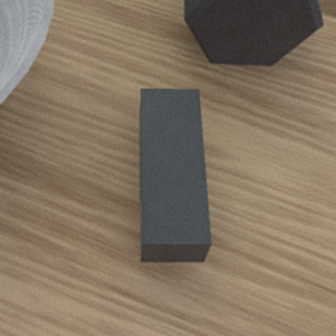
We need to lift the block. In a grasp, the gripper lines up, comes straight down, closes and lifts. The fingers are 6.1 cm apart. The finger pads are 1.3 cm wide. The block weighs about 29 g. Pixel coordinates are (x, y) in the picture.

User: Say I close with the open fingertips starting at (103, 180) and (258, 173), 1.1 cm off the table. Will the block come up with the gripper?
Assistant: Yes
